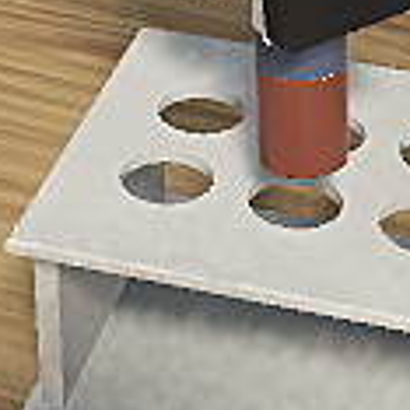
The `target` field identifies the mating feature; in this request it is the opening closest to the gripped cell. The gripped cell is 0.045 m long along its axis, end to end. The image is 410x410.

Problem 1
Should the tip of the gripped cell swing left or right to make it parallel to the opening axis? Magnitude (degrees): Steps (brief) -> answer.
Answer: Tip at [303, 160]
10 mm back along its center line: [301, 82]
If it were straight, that would be at [310, 87]
The difference has a component of 8.8 px left
At about 8.84 px/mm, that's 8.8 / 8.84 = 1.0 mm
Its back end leans asin(1.0 / 10) = 6° that way, so its tip points right
So: 6° left
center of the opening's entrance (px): [295, 200]
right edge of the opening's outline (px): [343, 204]
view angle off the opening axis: 54°
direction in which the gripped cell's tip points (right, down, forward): [0.07, 0.82, 0.57]
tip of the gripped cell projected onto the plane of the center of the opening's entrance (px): [299, 207]
